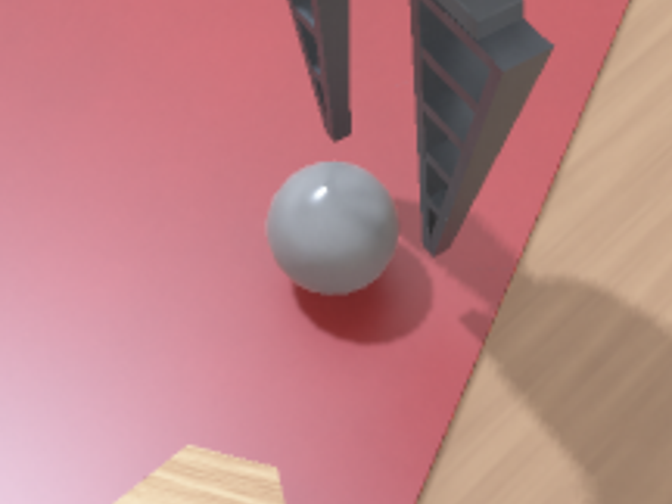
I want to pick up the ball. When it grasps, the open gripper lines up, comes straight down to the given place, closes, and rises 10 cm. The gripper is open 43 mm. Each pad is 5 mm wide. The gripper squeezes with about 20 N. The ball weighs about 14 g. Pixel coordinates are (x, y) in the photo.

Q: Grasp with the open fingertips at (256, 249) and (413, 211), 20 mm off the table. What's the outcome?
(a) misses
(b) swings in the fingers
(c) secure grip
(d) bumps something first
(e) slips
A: c
